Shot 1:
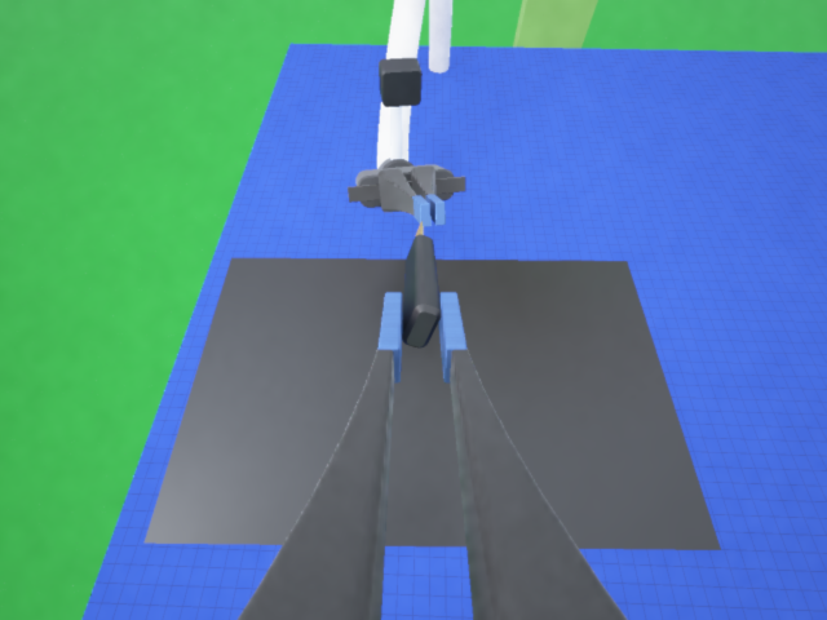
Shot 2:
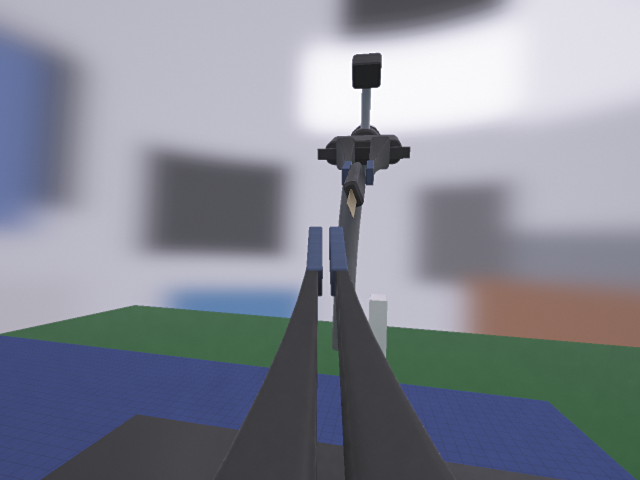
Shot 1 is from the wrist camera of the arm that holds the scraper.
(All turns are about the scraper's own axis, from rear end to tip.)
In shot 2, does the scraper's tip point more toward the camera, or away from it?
toward
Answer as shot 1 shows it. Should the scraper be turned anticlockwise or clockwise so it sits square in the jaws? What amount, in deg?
20.8 degrees anticlockwise
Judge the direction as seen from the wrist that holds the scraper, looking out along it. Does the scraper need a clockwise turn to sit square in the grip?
no
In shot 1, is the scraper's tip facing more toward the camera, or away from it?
away
